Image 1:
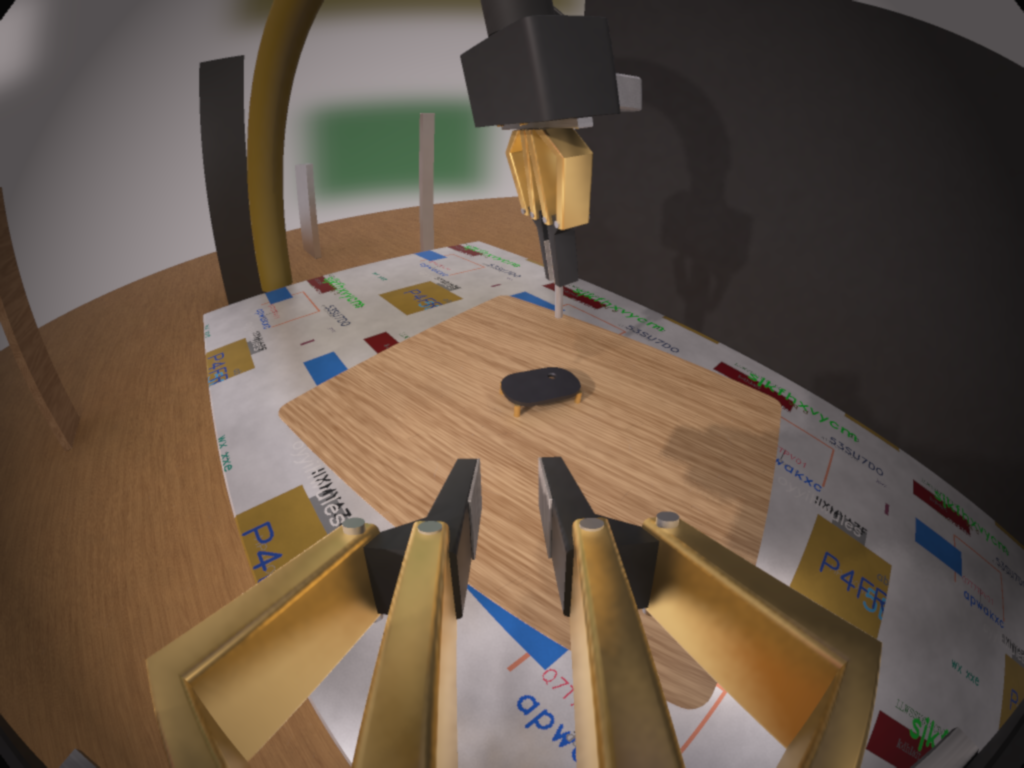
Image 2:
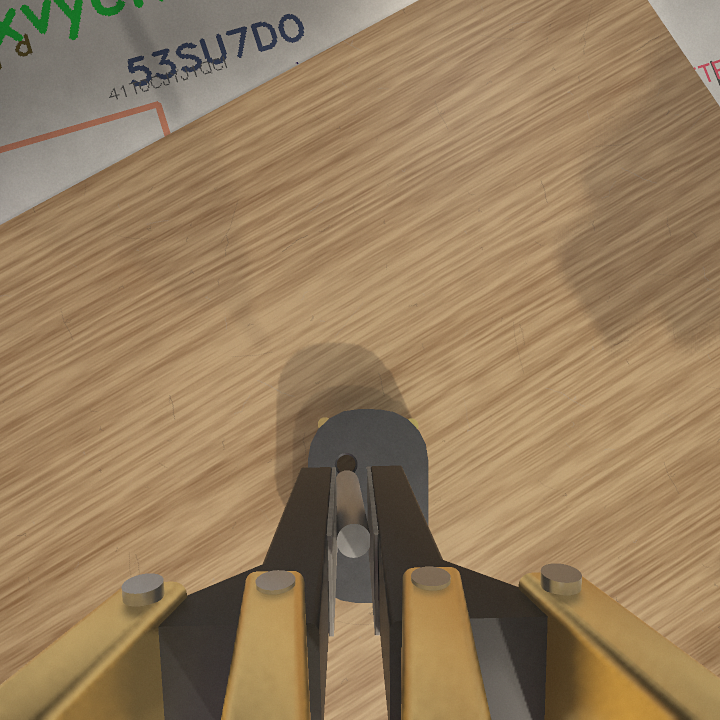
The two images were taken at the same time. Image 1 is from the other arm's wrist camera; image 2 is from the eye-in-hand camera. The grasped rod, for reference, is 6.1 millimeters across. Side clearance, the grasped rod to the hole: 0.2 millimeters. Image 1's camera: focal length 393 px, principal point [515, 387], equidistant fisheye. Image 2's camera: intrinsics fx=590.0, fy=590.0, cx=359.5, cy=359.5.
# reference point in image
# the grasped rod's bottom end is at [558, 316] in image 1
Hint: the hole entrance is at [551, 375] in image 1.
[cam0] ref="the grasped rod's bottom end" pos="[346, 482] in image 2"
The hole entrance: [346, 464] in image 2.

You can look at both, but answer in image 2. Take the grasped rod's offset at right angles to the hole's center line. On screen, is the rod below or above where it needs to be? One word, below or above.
below
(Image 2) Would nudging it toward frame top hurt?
No
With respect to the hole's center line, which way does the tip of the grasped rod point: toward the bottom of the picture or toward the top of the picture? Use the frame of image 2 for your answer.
Up
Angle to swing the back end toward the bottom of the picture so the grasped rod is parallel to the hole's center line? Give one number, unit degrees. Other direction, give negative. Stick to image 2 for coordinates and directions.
-7.3
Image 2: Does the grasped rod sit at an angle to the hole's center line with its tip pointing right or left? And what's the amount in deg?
1.1 deg left
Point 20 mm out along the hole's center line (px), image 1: [554, 355]
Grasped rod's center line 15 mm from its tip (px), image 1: [558, 299]
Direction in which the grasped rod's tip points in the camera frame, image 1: [0.05, 0.77, 0.63]
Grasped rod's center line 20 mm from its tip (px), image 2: [349, 503]
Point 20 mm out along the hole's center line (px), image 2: [346, 469]
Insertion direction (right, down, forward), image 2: [-0.03, 0.11, 0.99]
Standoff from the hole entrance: 54.8 mm
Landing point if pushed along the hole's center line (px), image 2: [345, 466]
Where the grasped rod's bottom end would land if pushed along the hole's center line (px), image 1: [551, 375]
